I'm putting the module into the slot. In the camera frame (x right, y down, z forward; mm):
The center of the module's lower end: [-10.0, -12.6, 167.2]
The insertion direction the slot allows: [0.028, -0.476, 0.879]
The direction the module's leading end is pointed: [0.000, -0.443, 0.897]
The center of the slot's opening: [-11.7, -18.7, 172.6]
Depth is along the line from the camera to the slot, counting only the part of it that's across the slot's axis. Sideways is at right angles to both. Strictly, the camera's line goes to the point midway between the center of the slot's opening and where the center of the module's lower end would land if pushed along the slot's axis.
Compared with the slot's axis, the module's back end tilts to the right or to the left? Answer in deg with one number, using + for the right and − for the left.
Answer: 1

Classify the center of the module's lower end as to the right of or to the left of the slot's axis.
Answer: right

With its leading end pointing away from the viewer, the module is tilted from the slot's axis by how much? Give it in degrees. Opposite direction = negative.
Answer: 2

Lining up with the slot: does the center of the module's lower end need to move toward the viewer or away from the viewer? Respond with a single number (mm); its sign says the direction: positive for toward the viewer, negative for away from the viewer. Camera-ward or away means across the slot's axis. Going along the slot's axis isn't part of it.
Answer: 2
